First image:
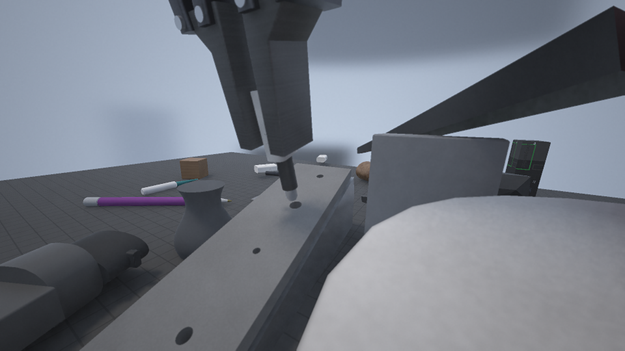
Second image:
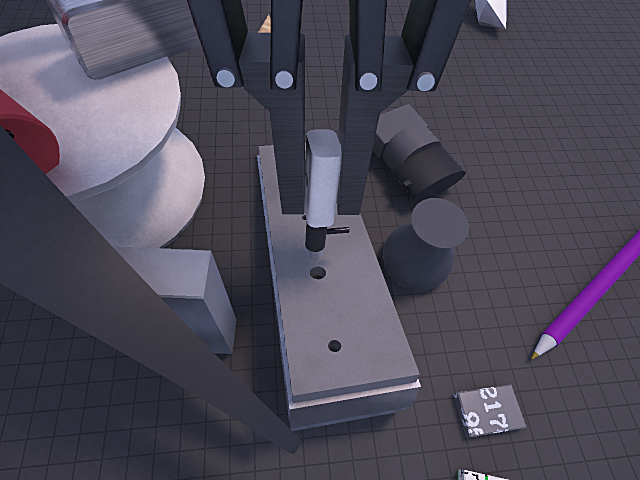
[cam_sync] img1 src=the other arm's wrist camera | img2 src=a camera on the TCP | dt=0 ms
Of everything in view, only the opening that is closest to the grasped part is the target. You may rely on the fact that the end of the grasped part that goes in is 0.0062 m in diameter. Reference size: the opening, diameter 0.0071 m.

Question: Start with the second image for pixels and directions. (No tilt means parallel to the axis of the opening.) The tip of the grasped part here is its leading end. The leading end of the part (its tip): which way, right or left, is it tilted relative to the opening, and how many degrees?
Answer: Left, 3°
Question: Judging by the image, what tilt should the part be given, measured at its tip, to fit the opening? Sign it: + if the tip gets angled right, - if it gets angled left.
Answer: 3°
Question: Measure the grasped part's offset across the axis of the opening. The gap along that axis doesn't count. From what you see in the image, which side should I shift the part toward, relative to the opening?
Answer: The right
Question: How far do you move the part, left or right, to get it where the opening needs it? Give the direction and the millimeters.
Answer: 2 mm right
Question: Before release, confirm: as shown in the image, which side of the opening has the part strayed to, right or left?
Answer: Left
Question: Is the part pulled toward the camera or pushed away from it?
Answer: pushed
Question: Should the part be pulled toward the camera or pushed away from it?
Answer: pulled
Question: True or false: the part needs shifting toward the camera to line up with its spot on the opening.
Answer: True
